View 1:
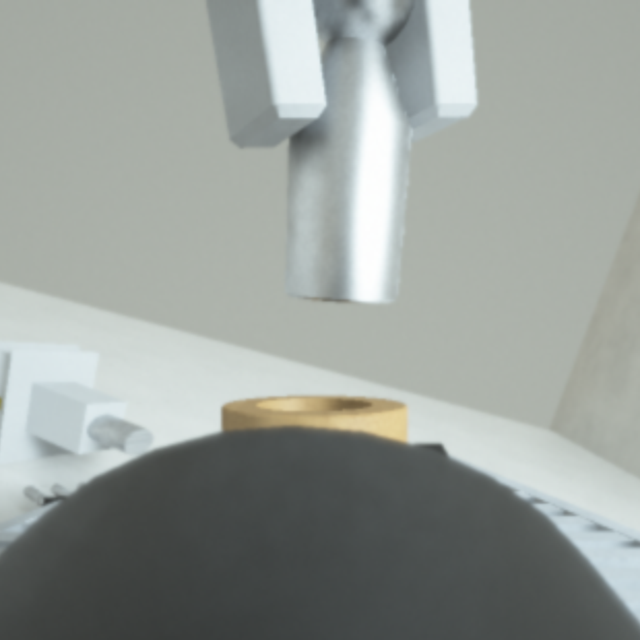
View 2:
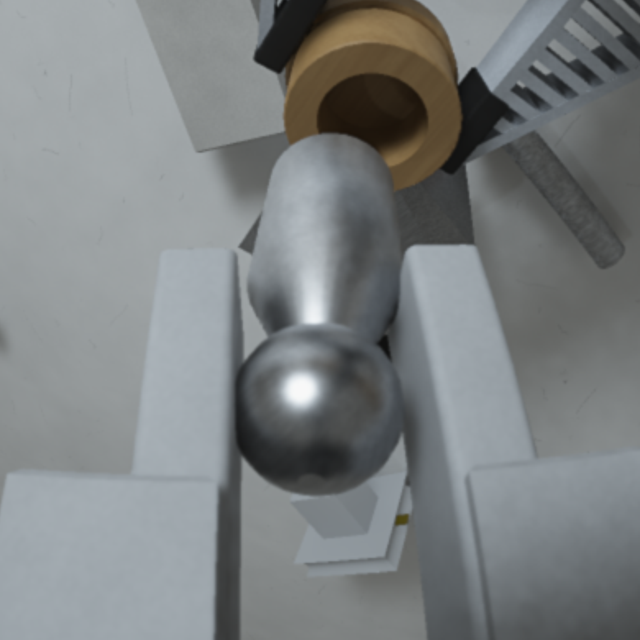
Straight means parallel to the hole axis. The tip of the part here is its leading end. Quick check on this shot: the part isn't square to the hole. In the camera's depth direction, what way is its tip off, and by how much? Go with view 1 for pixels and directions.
Away from the camera, 7°
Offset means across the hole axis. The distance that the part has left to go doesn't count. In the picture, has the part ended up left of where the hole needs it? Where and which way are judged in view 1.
No
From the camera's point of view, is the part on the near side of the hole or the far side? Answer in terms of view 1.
The far side.
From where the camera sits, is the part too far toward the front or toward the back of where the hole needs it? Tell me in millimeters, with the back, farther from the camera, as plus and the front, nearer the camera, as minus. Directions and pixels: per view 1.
+5.0 mm
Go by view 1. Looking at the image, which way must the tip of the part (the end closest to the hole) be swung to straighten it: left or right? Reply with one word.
right
